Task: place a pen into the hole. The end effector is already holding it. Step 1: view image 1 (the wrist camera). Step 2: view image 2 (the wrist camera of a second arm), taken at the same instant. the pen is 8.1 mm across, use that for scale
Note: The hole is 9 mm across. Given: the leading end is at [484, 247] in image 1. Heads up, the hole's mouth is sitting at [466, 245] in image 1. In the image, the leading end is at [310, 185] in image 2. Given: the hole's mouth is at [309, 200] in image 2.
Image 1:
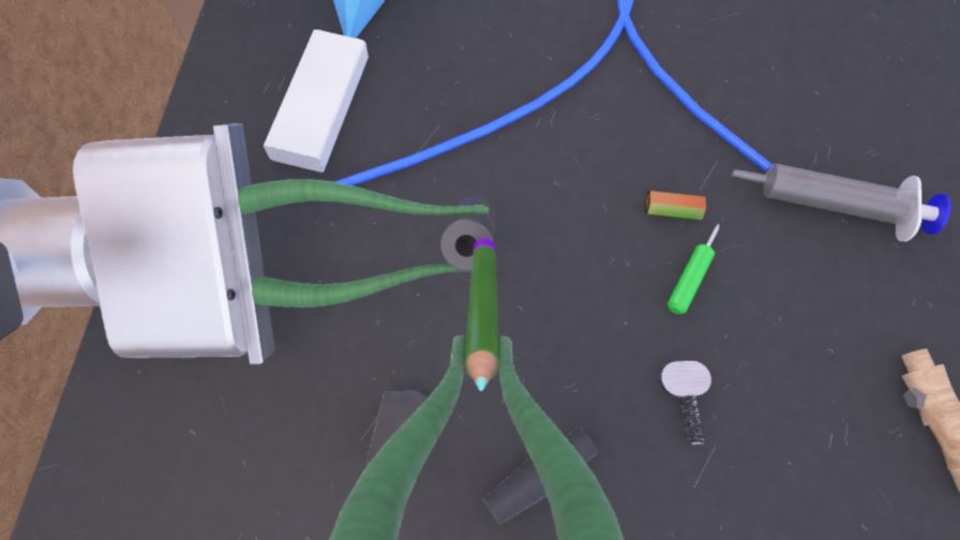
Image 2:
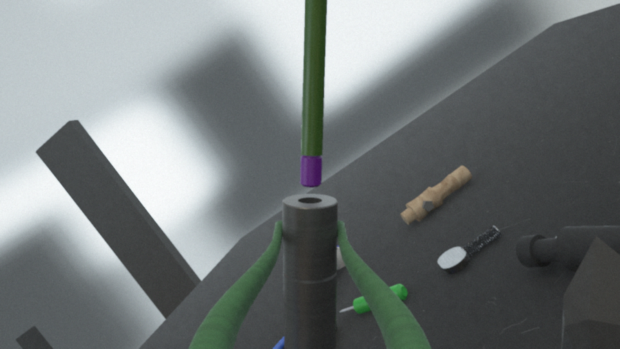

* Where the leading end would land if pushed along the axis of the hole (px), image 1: [484, 245]
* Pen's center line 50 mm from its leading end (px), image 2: [314, 50]
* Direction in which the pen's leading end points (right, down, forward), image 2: [-0.03, 0.98, 0.18]
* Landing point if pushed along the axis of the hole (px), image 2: [310, 195]
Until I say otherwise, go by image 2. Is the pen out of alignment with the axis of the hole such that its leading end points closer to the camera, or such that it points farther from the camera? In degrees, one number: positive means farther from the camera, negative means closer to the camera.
-1
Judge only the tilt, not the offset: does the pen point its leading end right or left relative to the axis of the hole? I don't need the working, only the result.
Left
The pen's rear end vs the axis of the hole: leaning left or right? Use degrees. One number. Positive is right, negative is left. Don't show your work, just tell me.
2
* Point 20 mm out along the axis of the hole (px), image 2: [309, 146]
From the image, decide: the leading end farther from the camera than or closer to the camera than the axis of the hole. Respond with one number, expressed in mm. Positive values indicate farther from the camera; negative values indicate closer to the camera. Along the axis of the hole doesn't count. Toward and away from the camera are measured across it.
7.1
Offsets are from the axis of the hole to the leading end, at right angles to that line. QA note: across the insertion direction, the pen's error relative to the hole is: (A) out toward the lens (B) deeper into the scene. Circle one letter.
B
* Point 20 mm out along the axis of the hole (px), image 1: [463, 258]
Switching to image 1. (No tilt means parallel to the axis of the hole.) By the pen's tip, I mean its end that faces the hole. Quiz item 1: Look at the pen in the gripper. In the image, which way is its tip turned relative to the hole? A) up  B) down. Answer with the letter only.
A
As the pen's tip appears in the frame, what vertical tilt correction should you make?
Tip tilted down
